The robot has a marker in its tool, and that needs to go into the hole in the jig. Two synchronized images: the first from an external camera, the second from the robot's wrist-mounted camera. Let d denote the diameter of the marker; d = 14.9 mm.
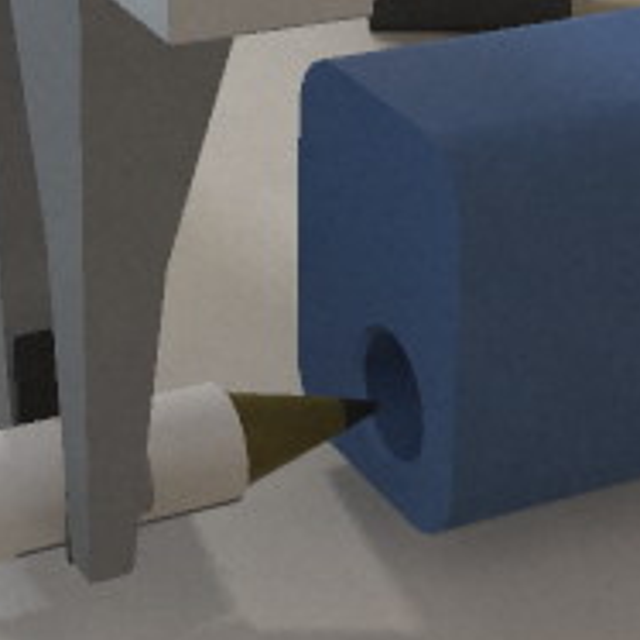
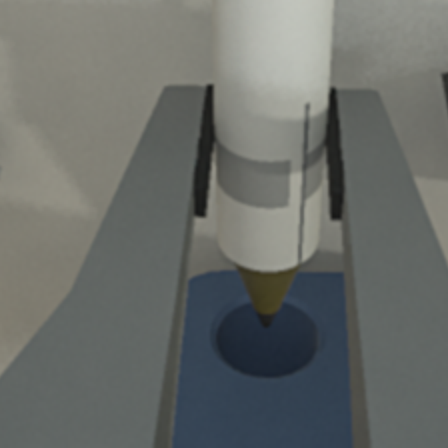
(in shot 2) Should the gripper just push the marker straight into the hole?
Yes. It's lined up and straight, so guide it straight in.
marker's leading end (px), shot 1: (375, 405)
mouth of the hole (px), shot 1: (388, 398)
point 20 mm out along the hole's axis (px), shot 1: (242, 432)
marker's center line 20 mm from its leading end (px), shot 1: (229, 440)
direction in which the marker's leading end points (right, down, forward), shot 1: [0.86, -0.16, 0.48]
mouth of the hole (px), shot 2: (267, 333)
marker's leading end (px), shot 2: (266, 324)
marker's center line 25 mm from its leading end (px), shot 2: (268, 214)
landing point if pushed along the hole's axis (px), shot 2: (266, 331)
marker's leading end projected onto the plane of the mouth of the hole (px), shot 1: (389, 402)
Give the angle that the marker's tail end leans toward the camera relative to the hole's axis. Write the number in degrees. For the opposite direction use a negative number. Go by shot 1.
0
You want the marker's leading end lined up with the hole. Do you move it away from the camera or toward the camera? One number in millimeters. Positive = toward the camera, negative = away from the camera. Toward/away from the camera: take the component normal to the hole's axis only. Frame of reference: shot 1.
0
